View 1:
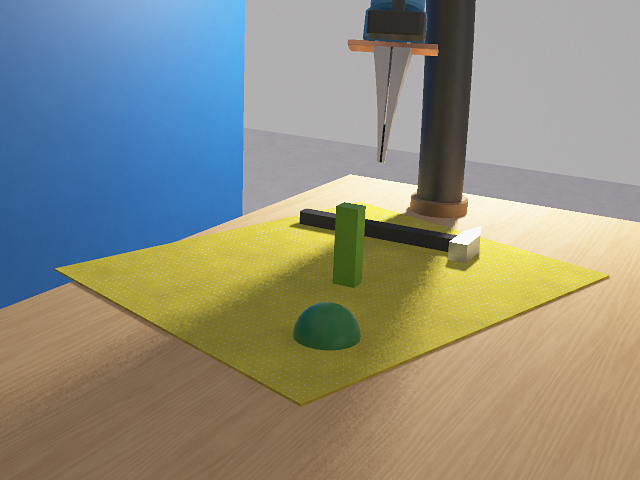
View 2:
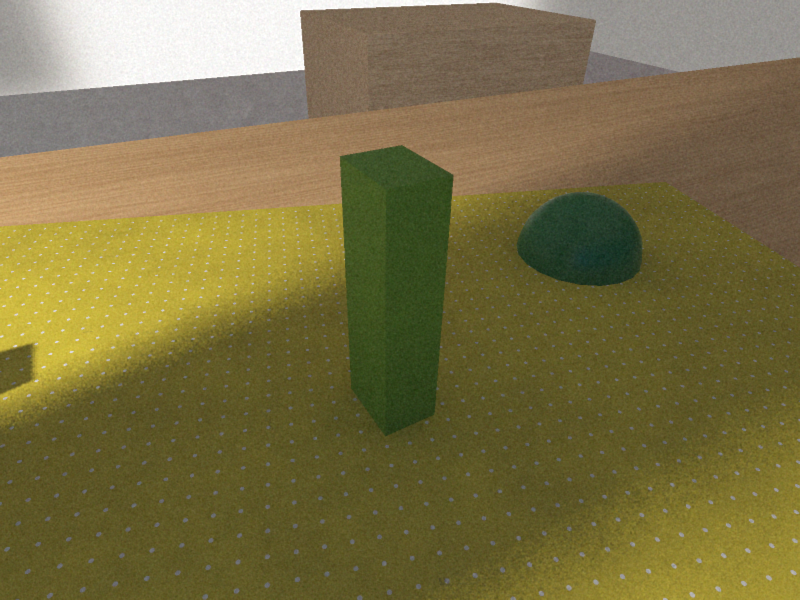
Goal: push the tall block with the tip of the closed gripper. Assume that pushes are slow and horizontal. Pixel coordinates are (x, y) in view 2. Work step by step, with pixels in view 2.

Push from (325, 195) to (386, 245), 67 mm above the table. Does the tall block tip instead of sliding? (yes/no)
Center of mass: (393, 301)
The push is 67 mm up, and the edge of the base is 14 mm past the center of mass.
Tipping takes table friction over about 0.2, and most tables have more.
Answer: yes
